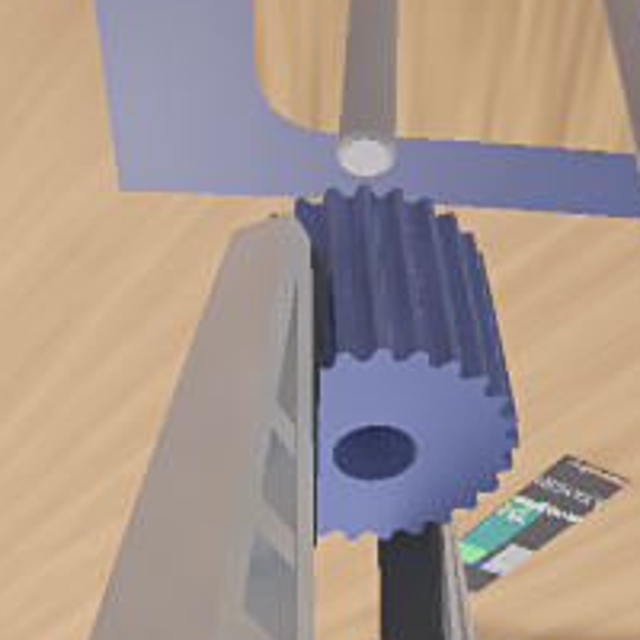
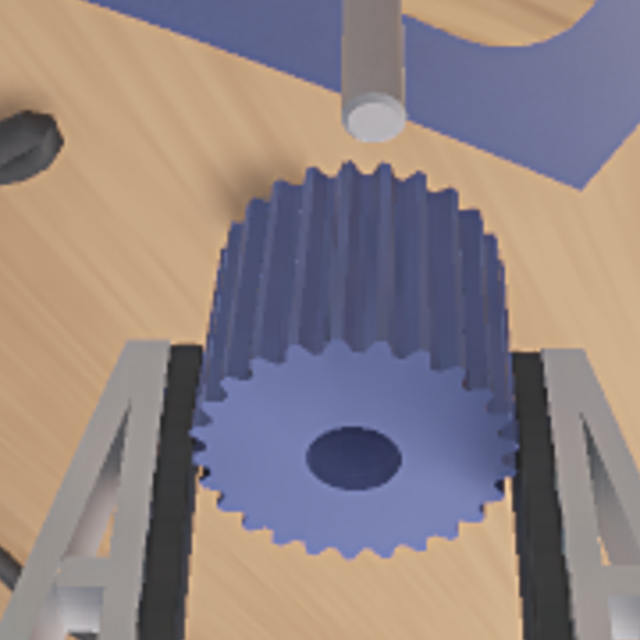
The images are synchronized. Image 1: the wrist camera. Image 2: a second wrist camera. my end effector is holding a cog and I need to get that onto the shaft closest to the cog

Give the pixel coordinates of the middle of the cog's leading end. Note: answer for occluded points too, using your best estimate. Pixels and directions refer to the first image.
(359, 287)
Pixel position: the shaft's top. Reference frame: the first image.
(366, 157)
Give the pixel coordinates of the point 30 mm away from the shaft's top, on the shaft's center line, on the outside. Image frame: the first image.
(355, 389)
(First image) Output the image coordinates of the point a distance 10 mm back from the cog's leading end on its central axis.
(366, 368)
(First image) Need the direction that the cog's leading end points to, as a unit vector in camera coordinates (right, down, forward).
[-0.06, -0.74, 0.67]
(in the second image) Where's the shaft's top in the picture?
(373, 122)
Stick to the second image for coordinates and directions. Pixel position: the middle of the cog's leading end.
(361, 277)
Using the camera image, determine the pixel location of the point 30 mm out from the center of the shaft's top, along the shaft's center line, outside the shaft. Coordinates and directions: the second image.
(376, 387)
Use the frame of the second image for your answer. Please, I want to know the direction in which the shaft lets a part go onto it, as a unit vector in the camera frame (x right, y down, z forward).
[0.00, -0.81, 0.59]
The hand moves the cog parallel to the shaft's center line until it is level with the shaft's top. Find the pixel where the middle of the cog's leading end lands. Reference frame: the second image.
(361, 118)
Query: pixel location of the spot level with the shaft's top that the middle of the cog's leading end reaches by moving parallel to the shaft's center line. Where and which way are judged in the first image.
(365, 148)
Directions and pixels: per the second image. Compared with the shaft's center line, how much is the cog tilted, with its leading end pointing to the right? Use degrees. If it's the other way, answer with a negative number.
2
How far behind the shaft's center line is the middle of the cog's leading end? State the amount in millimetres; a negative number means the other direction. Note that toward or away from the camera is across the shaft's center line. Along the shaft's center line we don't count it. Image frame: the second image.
0
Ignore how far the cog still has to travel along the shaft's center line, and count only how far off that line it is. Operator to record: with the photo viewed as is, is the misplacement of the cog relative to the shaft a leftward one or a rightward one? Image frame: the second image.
Leftward
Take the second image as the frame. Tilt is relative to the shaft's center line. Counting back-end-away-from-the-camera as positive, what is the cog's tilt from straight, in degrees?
-7 degrees
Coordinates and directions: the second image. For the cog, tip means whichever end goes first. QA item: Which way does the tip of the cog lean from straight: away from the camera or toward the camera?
The tip leans 7° away from the camera.
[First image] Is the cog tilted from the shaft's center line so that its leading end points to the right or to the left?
Left
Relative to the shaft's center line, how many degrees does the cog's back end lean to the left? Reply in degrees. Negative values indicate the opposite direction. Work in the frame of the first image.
-5
